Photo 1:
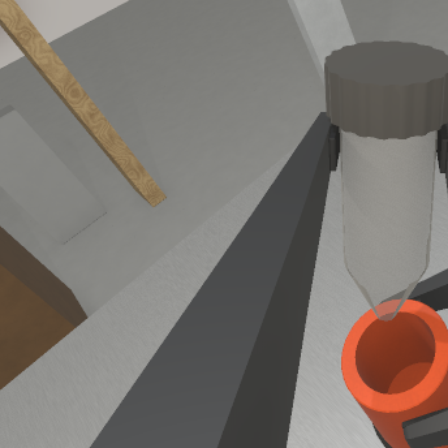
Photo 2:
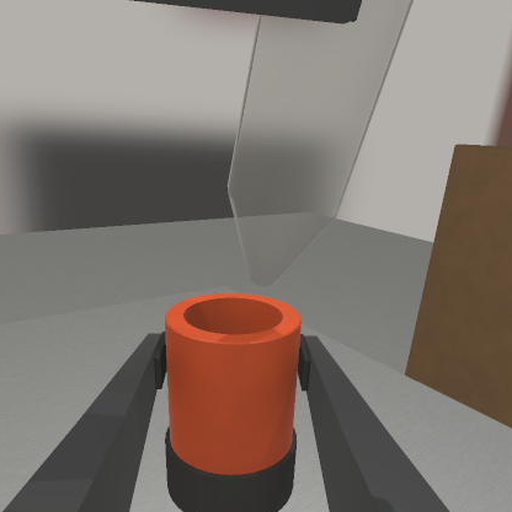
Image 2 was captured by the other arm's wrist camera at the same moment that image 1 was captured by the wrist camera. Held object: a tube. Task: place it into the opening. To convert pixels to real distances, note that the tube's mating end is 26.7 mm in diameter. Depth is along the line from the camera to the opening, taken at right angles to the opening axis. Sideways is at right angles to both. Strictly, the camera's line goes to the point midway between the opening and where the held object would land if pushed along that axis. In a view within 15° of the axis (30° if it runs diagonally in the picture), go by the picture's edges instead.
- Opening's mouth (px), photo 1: (394, 350)
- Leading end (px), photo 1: (385, 312)
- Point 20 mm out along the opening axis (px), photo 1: (378, 319)
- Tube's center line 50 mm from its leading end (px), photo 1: (387, 186)
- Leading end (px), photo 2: (261, 279)
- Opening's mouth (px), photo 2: (233, 314)
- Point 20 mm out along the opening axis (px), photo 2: (234, 243)
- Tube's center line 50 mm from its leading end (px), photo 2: (314, 78)
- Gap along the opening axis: 10.9 mm
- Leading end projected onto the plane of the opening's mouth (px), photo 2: (259, 316)
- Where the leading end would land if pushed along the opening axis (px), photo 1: (394, 329)
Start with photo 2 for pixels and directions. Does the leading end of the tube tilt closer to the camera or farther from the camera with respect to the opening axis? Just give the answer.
Farther
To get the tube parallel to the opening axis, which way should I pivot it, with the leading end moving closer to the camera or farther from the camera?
Closer
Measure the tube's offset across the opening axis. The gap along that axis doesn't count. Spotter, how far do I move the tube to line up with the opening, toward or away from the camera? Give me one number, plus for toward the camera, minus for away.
-1.1 mm
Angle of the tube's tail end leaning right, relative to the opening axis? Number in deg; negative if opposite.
9.9
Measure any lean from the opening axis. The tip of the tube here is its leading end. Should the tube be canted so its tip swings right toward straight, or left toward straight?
Right
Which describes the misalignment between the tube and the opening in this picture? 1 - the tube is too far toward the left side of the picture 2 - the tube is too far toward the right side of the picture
2
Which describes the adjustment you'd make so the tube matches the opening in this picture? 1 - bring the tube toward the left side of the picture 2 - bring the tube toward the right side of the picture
1
